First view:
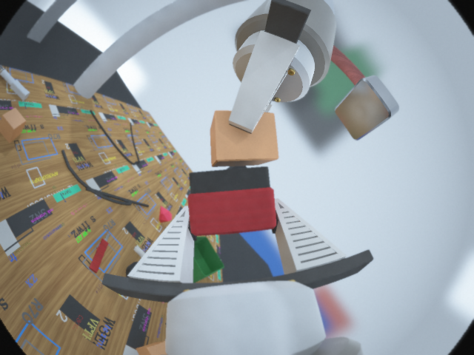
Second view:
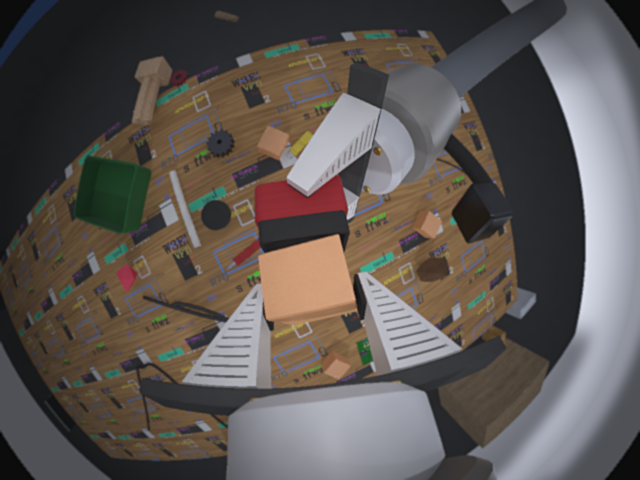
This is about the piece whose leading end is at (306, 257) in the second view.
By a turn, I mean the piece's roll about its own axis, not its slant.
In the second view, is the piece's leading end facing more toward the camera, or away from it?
Away
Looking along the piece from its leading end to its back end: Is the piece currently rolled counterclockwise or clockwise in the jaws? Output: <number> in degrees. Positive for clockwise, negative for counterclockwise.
11
